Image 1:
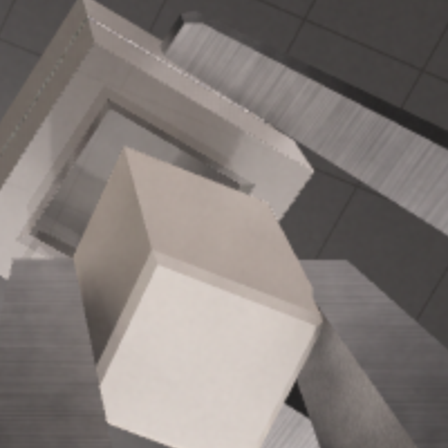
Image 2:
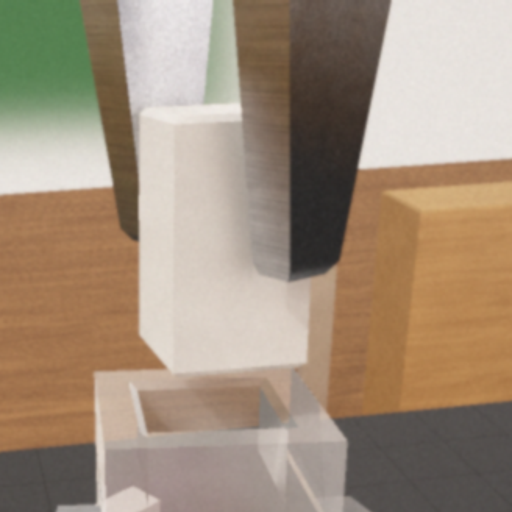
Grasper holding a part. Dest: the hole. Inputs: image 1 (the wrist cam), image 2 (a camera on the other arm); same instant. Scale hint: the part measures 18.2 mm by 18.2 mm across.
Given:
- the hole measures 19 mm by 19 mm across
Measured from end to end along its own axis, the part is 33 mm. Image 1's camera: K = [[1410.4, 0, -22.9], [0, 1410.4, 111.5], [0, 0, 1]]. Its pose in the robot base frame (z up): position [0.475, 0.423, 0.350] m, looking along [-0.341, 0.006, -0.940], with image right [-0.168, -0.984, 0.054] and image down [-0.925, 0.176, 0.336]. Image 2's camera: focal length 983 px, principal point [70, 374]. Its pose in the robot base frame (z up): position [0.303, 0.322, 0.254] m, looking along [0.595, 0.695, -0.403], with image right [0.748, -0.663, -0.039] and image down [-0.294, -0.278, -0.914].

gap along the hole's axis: 8.1 mm
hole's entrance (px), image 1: [134, 212]
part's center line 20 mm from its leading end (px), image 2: [221, 211]
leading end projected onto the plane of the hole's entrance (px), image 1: [155, 215]
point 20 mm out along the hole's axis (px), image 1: [151, 277]
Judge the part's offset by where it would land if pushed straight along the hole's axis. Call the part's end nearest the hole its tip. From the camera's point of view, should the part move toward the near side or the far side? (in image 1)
Toward the near side.
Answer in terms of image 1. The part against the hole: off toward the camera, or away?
away
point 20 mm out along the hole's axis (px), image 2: [210, 267]
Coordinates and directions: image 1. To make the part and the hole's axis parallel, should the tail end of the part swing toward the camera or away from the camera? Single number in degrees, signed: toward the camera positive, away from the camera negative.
0
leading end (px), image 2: [218, 354]
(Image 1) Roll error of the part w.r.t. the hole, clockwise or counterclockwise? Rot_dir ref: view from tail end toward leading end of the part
counterclockwise
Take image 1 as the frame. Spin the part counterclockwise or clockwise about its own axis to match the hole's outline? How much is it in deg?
clockwise, 9 degrees
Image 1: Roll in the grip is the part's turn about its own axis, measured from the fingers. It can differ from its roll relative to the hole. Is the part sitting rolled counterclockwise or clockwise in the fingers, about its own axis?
clockwise
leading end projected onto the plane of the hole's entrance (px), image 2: [217, 408]
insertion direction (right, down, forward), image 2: [0.03, 0.95, 0.32]
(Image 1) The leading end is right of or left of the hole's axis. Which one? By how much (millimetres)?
right, 2.4 mm
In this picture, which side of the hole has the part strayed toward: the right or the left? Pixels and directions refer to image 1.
It has strayed toward the right.
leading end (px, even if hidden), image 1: [163, 239]
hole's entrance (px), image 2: [207, 402]
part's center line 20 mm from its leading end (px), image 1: [184, 311]
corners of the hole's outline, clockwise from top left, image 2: [136, 383], [260, 379], [288, 424], [148, 429]
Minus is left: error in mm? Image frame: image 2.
1.4 mm
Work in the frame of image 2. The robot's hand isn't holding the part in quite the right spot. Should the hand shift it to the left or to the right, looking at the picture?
It should shift it to the left.
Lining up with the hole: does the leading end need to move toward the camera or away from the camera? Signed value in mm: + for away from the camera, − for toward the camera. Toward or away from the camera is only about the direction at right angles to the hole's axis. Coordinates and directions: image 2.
2.2
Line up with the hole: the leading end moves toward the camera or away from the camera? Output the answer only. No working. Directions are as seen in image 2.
away
